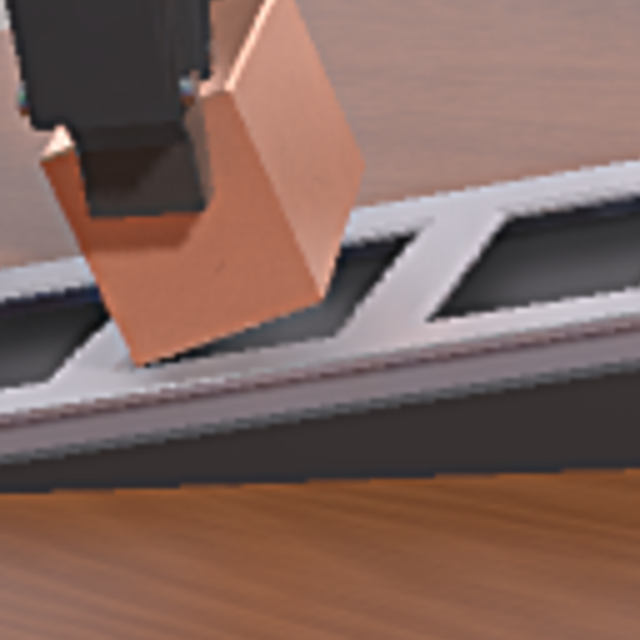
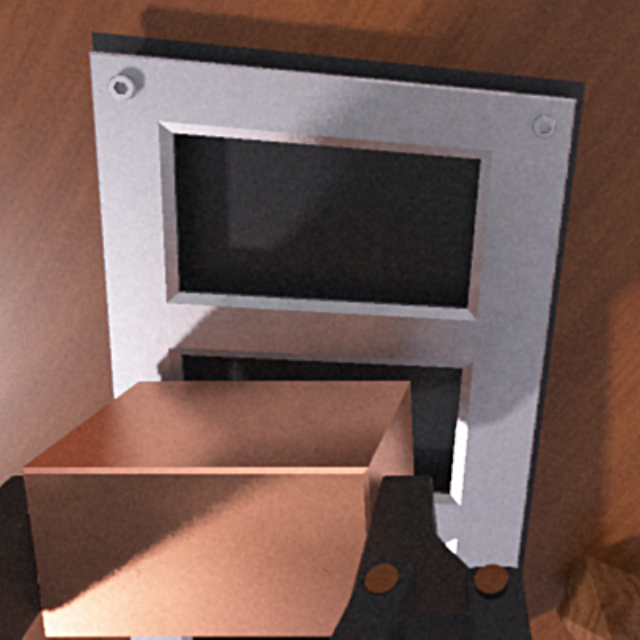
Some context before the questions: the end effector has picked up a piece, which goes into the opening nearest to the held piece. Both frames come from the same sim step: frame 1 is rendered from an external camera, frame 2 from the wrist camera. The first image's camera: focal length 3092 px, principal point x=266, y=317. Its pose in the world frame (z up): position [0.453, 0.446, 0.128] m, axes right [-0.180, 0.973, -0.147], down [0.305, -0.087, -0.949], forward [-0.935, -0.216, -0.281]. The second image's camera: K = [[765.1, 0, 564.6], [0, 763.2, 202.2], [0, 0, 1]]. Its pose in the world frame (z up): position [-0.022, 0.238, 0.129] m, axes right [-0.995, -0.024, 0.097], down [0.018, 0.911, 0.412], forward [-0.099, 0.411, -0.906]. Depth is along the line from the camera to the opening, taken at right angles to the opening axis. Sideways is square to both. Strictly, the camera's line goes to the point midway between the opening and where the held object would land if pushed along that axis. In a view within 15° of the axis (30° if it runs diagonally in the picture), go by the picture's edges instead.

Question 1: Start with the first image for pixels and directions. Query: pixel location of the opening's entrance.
x=279, y=291
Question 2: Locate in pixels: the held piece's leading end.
x=257, y=264
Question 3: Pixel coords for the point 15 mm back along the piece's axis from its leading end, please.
x=216, y=175
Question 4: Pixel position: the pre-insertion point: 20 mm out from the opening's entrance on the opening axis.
x=247, y=164
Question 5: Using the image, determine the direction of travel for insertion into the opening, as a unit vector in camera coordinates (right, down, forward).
[0.24, 0.94, 0.25]
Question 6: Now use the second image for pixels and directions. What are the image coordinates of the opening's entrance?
x=322, y=430
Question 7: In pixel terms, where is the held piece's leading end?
x=280, y=449
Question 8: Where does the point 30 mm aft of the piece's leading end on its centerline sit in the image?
x=211, y=542
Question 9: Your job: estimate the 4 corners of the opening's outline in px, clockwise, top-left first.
x=179, y=356, x=462, y=370, x=451, y=496, x=184, y=490
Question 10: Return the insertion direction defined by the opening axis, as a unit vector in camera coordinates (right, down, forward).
[-0.11, -0.32, 0.94]
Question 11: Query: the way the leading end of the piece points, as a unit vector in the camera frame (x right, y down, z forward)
[0.00, -0.18, 0.98]
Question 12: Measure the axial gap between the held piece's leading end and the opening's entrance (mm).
6.4 mm
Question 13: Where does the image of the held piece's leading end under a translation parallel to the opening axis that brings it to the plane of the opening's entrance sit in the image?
x=287, y=430
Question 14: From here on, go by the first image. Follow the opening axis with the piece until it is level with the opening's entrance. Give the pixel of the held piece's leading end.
x=267, y=305
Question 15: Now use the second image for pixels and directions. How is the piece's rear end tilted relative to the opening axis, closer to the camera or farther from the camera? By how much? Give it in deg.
Closer, 6°
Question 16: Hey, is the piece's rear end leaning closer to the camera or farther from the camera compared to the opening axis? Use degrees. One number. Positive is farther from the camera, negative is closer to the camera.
-6
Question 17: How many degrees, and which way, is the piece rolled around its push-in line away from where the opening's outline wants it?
6° counterclockwise.
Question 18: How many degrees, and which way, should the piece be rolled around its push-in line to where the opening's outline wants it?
6° clockwise.
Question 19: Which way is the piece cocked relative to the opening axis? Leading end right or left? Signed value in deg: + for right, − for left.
+9
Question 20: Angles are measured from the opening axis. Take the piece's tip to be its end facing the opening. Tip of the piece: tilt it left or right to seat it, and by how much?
Left by 9°
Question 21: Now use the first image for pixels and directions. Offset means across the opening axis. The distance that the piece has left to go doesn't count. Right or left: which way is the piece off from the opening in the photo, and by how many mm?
Left, 2.2 mm
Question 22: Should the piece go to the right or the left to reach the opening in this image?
The right
